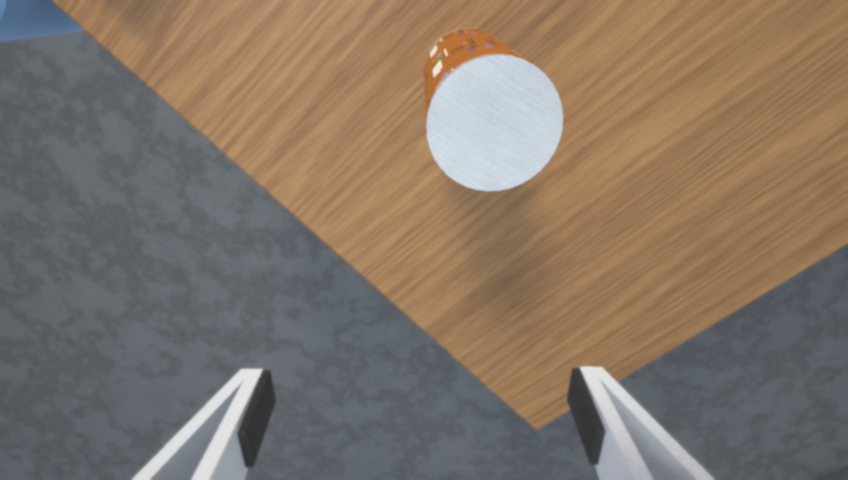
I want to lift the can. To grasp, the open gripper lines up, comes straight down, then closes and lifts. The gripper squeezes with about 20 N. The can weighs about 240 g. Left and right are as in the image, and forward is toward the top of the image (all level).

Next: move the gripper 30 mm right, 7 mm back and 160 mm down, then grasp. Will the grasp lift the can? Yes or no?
No
